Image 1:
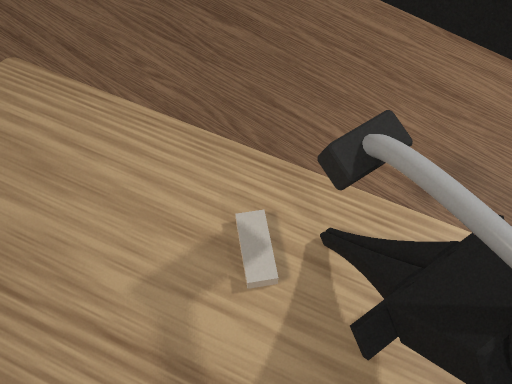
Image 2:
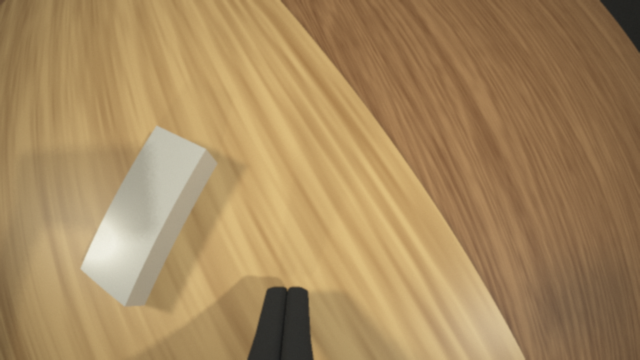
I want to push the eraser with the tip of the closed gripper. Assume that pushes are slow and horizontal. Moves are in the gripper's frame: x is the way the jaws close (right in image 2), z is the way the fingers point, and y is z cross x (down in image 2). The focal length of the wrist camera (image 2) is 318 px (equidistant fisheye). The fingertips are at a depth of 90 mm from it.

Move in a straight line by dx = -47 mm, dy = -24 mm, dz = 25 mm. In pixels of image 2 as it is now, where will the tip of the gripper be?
(159, 185)

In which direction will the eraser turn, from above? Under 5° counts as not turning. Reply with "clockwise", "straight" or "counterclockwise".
counterclockwise
